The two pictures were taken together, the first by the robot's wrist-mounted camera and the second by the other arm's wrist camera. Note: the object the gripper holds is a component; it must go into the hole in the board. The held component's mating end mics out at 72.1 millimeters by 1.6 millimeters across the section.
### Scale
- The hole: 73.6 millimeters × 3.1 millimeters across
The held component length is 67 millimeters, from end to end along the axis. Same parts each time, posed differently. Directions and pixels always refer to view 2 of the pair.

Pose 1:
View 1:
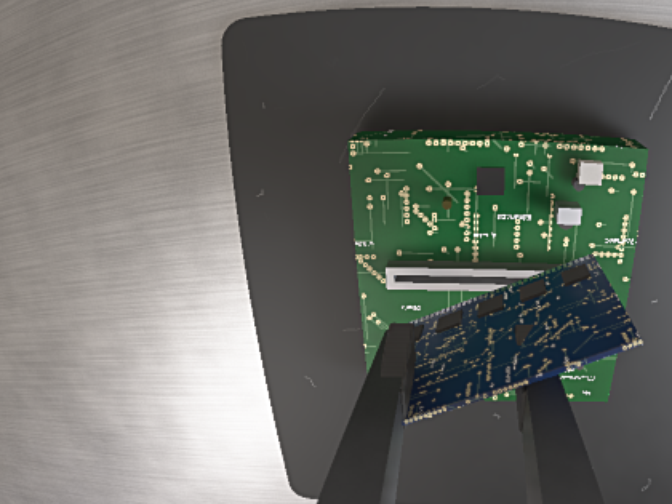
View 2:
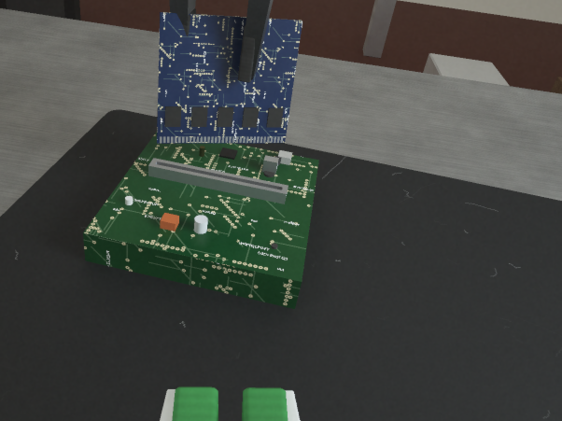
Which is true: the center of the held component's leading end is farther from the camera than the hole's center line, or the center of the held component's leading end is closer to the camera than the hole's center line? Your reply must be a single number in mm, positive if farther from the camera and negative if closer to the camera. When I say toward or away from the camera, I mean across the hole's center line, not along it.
4

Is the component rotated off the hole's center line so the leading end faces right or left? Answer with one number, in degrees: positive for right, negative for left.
1

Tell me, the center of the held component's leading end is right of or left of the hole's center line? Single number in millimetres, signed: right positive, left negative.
0

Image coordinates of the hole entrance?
(218,175)

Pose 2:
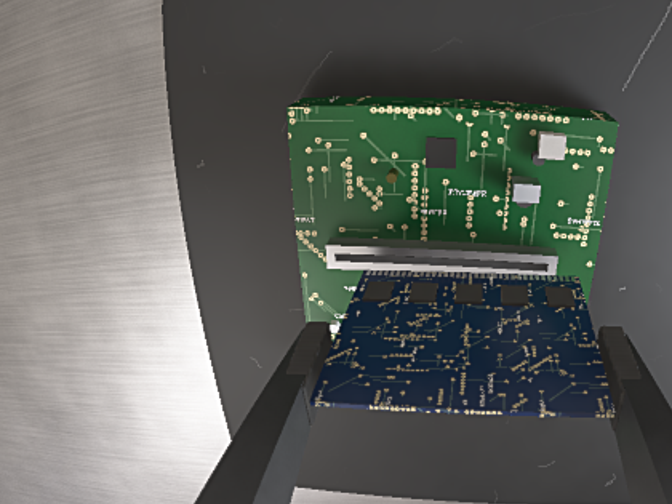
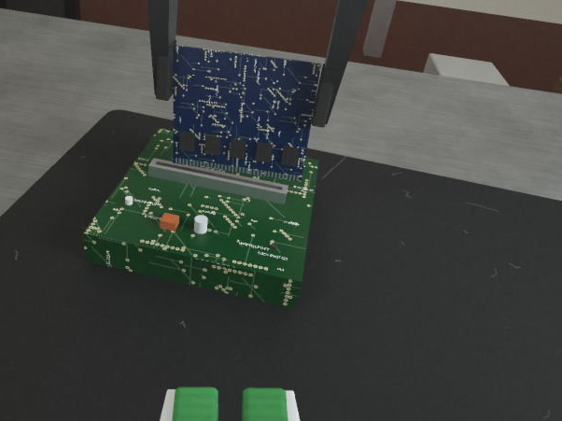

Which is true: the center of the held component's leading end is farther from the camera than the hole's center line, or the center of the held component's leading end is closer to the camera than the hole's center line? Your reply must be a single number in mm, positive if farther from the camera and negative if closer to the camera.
-3

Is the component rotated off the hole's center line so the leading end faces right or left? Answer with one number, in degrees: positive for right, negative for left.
2

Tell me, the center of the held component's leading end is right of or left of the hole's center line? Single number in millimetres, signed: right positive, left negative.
10

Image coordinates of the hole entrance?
(218,175)

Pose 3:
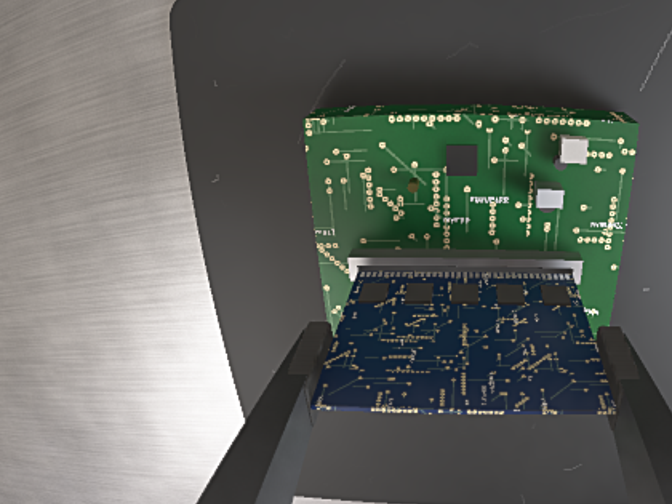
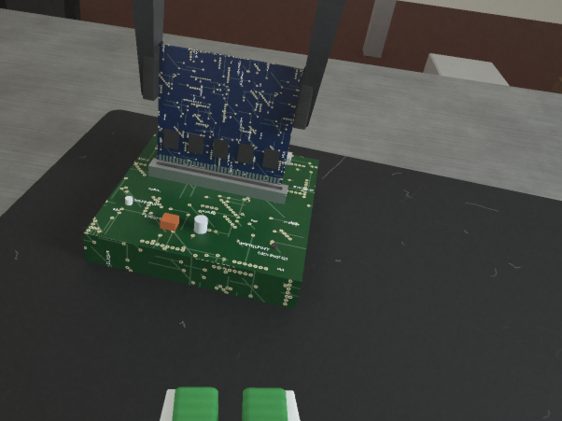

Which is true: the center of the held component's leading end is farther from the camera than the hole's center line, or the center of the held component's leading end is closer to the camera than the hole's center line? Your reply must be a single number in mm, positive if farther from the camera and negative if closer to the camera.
0

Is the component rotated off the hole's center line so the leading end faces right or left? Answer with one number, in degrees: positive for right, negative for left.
0

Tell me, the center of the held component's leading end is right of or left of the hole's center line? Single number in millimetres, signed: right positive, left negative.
0

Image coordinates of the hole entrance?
(218,175)

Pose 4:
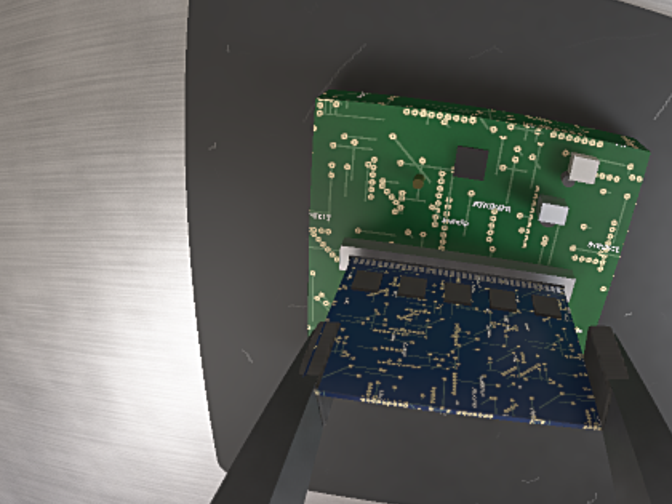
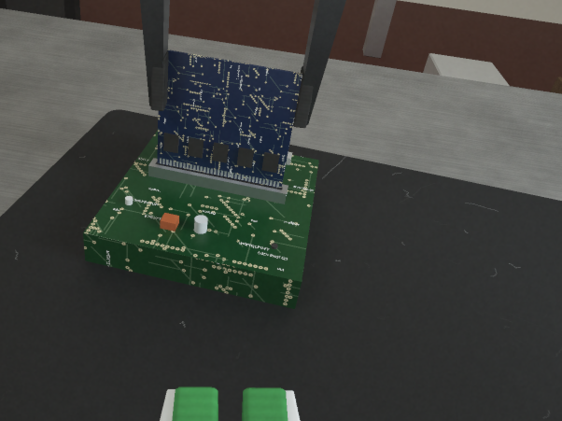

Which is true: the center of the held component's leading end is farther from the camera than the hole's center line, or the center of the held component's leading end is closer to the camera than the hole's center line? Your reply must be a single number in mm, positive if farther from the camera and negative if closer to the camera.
0

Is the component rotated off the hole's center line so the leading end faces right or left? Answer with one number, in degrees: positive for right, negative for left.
0

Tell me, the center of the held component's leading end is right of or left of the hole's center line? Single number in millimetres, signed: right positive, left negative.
0

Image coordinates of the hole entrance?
(218,175)
